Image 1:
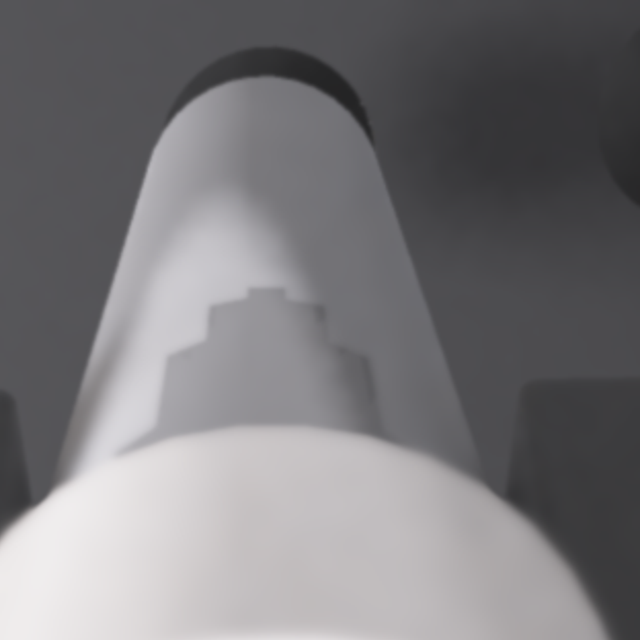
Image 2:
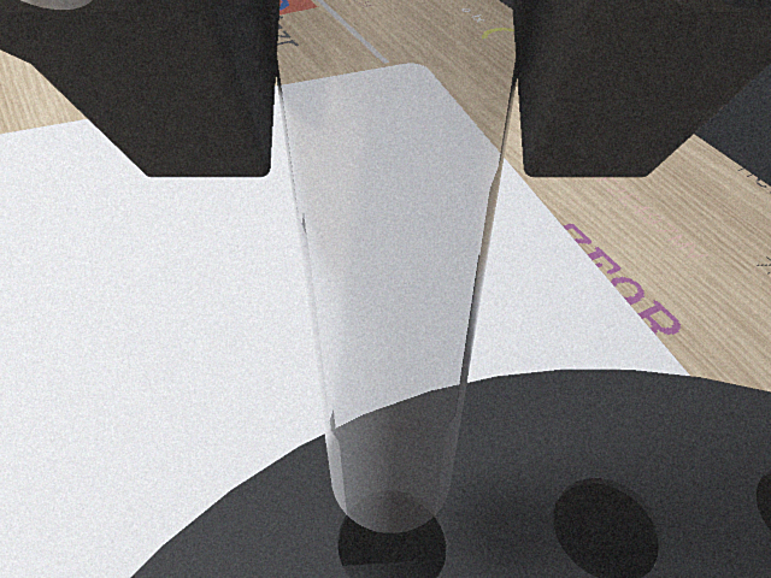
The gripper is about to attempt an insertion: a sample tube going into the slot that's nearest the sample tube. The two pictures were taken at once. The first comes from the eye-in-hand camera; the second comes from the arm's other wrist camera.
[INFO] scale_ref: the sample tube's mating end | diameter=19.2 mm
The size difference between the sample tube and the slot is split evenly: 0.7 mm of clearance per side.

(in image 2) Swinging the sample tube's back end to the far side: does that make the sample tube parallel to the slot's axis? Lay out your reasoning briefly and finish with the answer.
If it were straight, the sample tube would be seen about 28° from end-on
It's seen about 26° from end-on
Its back end leans 28 - 26 = 2° to the near side, so its tip points to the far side
Answer: yes

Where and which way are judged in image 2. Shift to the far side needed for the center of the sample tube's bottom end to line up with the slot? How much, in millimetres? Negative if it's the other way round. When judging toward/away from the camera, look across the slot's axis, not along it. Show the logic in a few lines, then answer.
Tip at (390, 476), slot at (392, 541)
Gap along the axis ≈ 24.2 mm
Pushed straight in, it lands at (386, 538)
Its miss has a component of 2.8 px to the far side
Scale that way ≈ 5.23 px/mm
Offset = 2.8 / 5.23 = 0.5 mm
Answer: -0.5

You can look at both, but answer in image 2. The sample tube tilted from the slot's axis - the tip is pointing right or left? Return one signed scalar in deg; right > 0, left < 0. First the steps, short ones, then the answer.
Tip at (390, 476)
50 mm back along its center line: (393, 266)
If it were straight, that would be at (407, 255)
The difference has a component of 12.8 px left
At about 9.33 px/mm, that's 12.8 / 9.33 = 1.4 mm
Its back end leans asin(1.4 / 50) = 2° that way, so its tip points right
Answer: 2
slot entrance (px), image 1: (267, 160)
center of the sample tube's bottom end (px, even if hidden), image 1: (263, 198)
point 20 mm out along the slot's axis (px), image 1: (276, 197)
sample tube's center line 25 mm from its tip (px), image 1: (264, 274)
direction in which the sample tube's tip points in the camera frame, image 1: [0.01, -0.43, 0.90]
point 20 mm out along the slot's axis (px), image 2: (397, 492)
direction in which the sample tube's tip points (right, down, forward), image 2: [0.00, 0.66, 0.75]
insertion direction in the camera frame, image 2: [-0.03, 0.68, 0.73]
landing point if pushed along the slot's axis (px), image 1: (254, 154)

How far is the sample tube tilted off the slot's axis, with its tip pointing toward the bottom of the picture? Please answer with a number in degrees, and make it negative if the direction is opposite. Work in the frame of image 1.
-2

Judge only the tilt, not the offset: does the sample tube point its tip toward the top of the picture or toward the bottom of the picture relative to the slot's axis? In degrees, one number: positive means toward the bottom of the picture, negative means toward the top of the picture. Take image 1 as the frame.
-2
